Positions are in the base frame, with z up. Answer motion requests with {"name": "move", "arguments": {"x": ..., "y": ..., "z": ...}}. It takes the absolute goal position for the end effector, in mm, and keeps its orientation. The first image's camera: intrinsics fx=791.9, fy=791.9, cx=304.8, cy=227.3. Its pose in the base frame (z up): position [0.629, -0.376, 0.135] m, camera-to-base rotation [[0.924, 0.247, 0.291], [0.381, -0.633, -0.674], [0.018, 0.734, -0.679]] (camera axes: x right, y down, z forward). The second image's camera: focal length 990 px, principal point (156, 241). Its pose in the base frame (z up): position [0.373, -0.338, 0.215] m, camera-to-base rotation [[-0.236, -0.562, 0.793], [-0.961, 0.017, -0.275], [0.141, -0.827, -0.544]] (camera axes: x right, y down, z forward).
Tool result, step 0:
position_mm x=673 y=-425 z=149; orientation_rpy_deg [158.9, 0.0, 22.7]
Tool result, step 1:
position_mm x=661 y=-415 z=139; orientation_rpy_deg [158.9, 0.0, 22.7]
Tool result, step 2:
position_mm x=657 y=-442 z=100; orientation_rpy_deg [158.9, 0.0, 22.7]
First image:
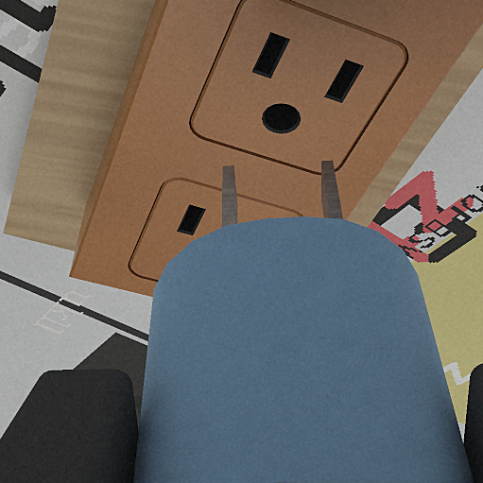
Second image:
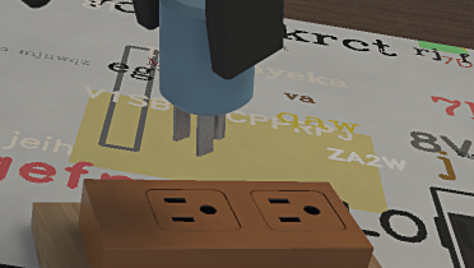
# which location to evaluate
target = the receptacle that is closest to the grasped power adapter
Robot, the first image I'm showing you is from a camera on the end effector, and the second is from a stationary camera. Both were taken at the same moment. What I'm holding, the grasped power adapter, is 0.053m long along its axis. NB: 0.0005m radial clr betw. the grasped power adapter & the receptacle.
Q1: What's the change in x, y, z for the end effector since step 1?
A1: x=-4 y=-27 z=-39
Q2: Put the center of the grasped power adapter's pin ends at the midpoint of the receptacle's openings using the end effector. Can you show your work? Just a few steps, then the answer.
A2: Now at x=657 y=-442 z=100
Move by x=3 y=-1 z=-29
x: 657 + 3 = 660
y: -442 - 1 = -443
z: 100 - 29 = 71
=> {"name": "move", "arguments": {"x": 660, "y": -443, "z": 71}}
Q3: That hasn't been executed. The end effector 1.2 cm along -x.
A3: {"name": "move", "arguments": {"x": 645, "y": -442, "z": 100}}
